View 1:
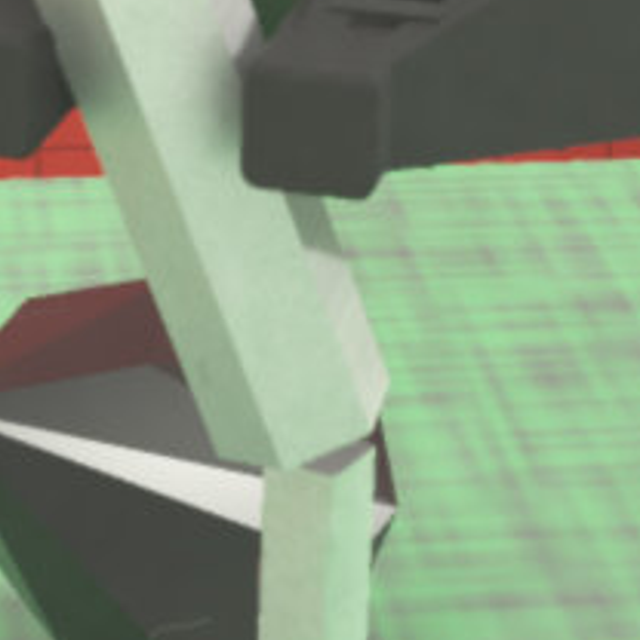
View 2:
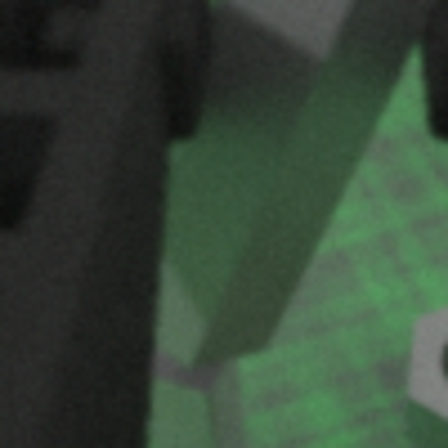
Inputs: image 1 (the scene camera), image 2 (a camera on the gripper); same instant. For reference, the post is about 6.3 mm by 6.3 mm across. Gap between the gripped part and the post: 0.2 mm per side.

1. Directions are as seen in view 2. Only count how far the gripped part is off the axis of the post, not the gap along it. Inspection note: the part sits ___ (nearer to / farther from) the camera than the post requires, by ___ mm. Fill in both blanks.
Farther from, 2.3 mm
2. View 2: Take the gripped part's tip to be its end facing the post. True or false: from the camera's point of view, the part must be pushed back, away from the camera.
False
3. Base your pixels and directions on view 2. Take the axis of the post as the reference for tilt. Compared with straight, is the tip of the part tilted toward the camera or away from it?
The tip is tilted 3.1° toward the camera.
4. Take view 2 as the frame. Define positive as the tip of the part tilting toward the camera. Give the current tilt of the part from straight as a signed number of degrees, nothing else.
3.1
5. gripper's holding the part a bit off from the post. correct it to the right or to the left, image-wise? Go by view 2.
to the left
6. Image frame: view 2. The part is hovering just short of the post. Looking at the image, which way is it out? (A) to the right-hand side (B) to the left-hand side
A
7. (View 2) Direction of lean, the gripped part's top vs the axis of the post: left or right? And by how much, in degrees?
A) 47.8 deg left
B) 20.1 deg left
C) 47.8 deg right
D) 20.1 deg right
D
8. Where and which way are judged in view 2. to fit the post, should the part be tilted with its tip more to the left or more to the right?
right
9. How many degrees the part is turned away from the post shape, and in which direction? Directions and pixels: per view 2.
18.3° counterclockwise
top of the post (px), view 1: (319, 450)
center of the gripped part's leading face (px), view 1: (305, 422)
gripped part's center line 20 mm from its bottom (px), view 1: (216, 190)
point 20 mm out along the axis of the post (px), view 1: (328, 206)
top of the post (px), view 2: (187, 353)
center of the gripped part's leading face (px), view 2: (193, 305)
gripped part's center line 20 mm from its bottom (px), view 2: (268, 126)
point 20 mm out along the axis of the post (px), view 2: (164, 195)
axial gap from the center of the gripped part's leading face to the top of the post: 3.5 mm
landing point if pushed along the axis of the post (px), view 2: (196, 329)
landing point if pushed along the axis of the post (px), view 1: (304, 463)
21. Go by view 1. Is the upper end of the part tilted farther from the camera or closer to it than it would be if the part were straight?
closer
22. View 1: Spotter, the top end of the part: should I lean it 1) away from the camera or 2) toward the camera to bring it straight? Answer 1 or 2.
1
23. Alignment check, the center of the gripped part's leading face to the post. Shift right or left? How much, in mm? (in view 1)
1.1 mm right
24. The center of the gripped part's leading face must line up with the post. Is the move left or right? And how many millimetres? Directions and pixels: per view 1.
1.1 mm right
